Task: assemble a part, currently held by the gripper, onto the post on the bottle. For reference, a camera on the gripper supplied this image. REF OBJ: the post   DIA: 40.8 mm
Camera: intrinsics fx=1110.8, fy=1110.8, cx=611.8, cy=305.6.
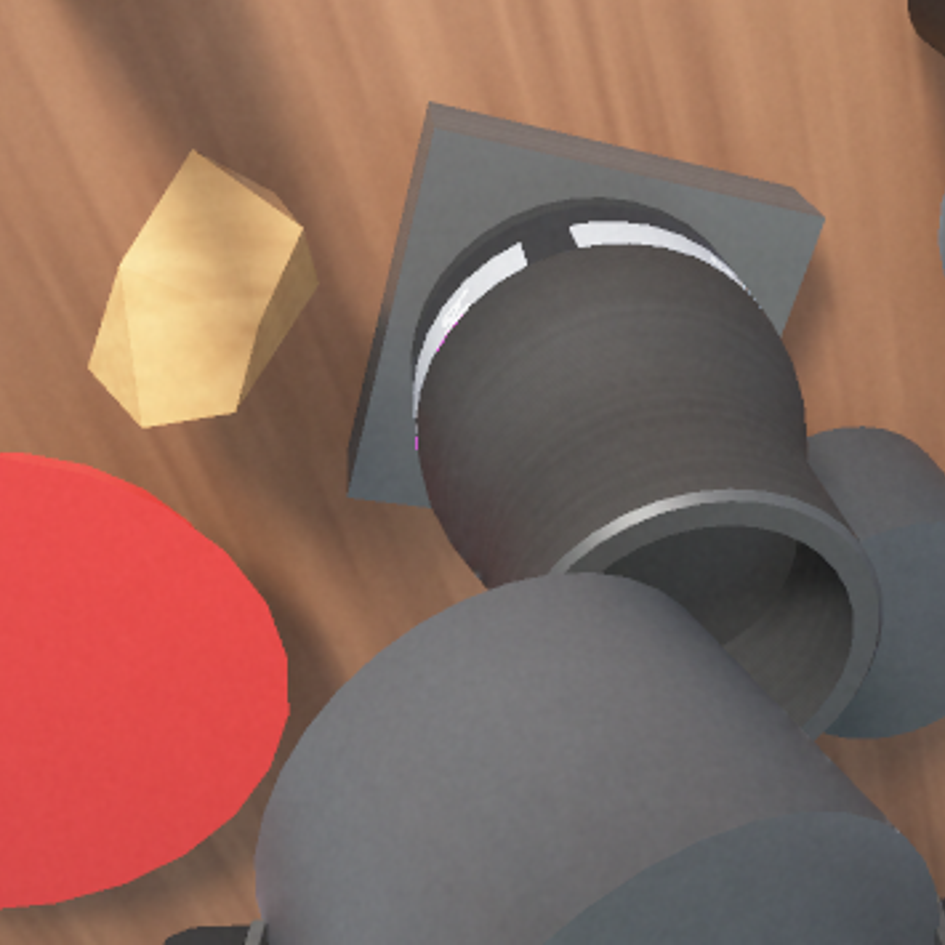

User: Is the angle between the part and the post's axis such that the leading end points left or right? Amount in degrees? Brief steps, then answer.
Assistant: Leading end at (512, 793)
10 mm back along its center line: (557, 872)
If it were straight, that would be at (526, 886)
The difference has a component of 34.0 px right
At about 11.74 px/mm, that's 34.0 / 11.74 = 2.9 mm
Its tail end leans asin(2.9 / 10) = 17° that way, so its leading end points left
Answer: Left, 17 deg

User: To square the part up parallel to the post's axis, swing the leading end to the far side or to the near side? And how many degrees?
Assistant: 0 deg

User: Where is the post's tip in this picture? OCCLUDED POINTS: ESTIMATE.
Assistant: (701, 659)

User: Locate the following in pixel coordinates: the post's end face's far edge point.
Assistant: (728, 787)

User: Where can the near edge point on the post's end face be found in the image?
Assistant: (670, 510)

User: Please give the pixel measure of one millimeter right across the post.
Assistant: 9.6

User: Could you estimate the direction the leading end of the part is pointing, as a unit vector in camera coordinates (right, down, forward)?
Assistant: [-0.47, -0.32, 0.82]

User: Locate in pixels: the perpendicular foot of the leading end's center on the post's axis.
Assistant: (727, 727)

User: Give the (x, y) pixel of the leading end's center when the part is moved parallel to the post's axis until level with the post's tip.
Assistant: (500, 719)

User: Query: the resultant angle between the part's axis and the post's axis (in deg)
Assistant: 17 deg
